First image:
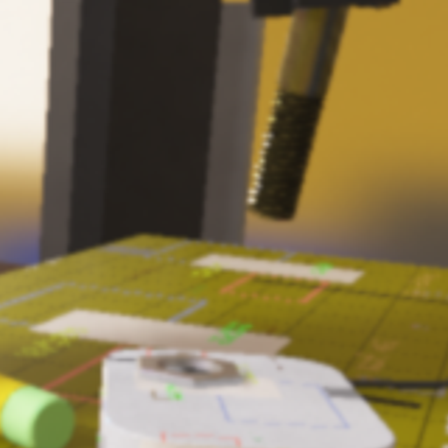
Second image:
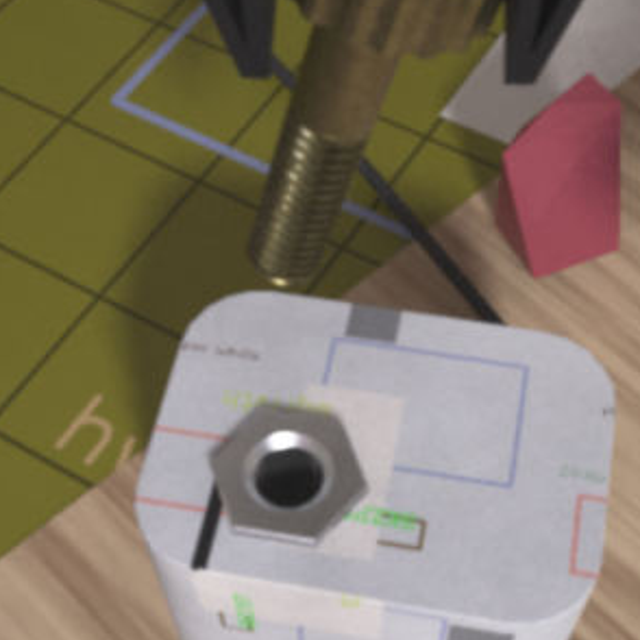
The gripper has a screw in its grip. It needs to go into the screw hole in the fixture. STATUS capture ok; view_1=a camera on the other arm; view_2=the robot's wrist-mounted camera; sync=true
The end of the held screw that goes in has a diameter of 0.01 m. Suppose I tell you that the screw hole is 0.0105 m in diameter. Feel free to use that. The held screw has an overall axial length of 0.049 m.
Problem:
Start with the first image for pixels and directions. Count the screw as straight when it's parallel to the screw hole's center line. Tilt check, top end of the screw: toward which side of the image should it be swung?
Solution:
Left

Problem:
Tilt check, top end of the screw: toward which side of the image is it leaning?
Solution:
Right

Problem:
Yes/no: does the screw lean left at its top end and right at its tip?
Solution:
no

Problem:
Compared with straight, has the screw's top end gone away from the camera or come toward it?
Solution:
Toward

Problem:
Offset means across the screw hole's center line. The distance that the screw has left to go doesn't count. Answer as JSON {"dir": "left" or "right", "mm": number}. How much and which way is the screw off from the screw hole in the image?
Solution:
{"dir": "right", "mm": 13}

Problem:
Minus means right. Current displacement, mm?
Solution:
-13 mm

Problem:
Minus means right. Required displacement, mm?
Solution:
13 mm

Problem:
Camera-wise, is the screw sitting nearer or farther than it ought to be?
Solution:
farther

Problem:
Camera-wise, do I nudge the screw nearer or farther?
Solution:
nearer

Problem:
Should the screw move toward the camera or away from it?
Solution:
toward
